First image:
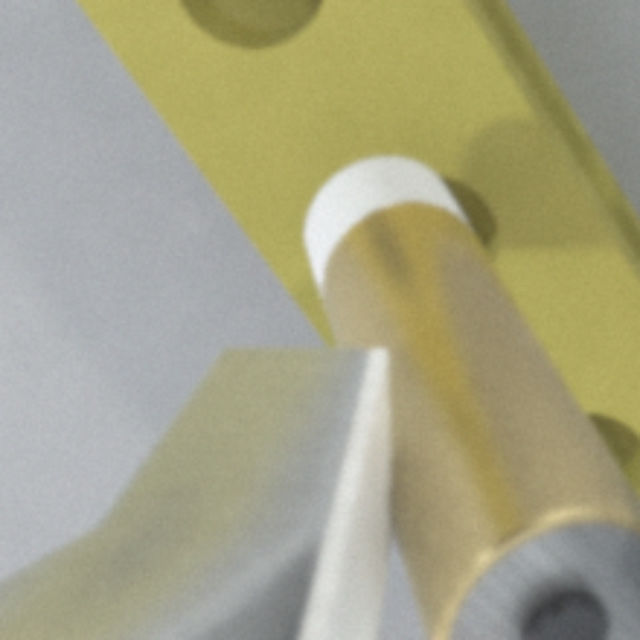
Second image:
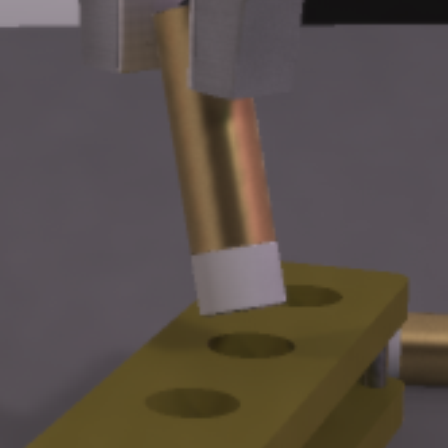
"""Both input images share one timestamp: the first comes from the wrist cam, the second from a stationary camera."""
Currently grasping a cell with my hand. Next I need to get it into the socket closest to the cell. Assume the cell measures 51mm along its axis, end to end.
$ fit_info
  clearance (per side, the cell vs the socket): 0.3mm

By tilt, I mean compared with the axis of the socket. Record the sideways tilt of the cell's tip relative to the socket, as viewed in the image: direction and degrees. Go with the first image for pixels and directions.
Left, 18°

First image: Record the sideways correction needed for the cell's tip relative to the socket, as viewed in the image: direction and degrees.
Right, 18°

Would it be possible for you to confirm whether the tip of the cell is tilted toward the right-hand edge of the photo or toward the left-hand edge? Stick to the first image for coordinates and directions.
It is tilted toward the left-hand edge.

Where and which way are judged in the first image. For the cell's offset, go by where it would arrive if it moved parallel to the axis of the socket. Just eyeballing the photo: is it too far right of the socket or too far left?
It's too far left.

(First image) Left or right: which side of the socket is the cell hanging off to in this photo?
left

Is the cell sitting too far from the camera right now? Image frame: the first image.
No
